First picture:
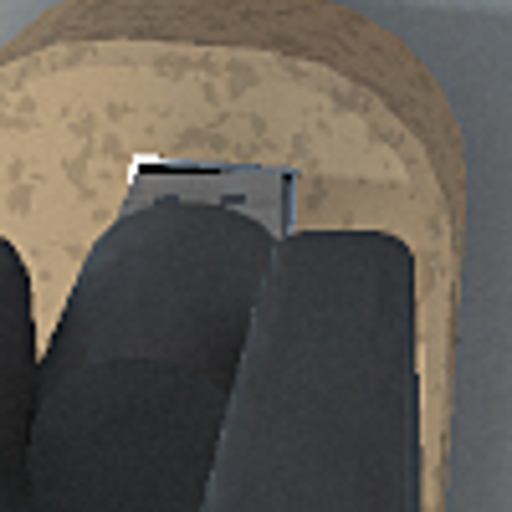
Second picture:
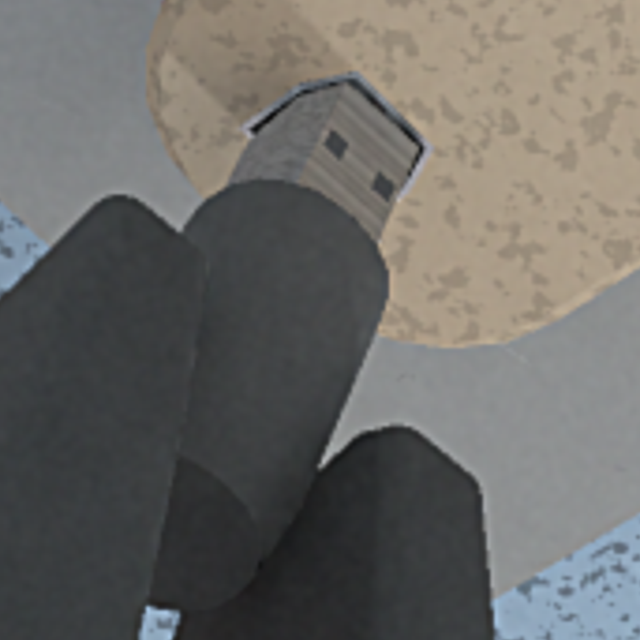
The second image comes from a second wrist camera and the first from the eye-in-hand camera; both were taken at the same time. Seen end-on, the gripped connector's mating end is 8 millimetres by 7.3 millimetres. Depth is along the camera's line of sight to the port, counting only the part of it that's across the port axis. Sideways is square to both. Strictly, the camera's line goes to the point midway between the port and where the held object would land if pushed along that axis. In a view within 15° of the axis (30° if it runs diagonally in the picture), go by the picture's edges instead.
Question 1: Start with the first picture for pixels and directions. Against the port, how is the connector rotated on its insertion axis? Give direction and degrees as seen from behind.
Anticlockwise 5°
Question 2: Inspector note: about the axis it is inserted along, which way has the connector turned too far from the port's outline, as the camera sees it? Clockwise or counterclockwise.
counterclockwise
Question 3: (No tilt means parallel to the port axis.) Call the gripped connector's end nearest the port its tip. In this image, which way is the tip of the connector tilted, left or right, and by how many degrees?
Left, 2 degrees
